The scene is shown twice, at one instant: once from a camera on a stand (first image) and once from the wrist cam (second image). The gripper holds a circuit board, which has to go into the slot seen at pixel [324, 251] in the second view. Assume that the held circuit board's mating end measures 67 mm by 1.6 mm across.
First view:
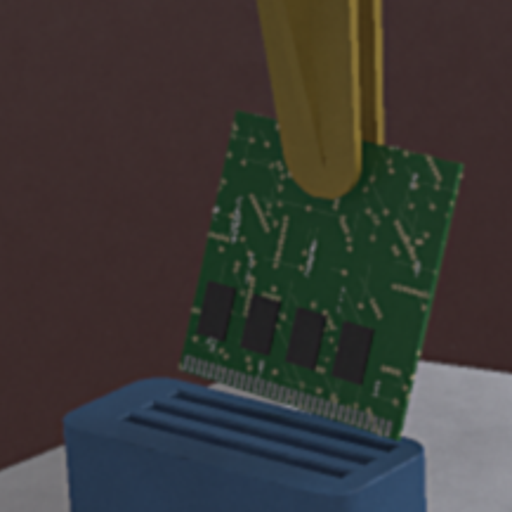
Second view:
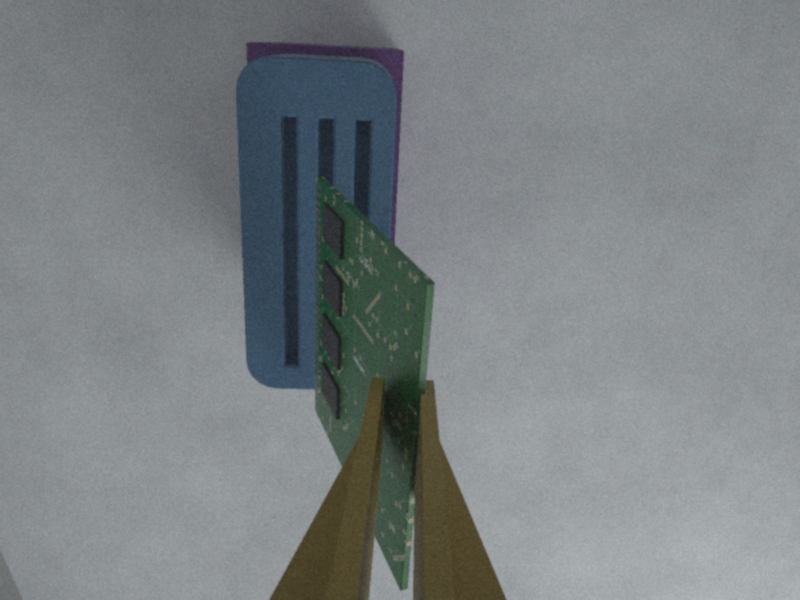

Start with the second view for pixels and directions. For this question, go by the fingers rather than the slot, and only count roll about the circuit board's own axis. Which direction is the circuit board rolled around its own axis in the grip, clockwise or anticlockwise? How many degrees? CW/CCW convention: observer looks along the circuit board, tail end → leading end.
clockwise, 1°
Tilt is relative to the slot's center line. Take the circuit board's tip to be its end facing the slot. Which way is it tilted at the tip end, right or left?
left
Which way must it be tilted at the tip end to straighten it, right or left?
right
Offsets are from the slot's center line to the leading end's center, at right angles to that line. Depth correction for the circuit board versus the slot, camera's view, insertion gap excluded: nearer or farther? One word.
nearer
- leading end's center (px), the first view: (285, 404)
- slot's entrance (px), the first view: (255, 431)
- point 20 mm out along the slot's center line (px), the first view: (251, 354)
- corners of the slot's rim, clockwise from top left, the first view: (143, 406), (153, 401), (374, 458), (364, 464)
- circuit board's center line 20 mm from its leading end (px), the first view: (304, 322)
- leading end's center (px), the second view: (318, 302)
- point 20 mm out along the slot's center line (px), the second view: (318, 276)
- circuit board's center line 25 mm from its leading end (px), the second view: (347, 347)
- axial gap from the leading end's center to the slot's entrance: 9.7 mm
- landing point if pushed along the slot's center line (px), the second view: (321, 288)
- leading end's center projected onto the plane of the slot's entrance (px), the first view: (287, 441)
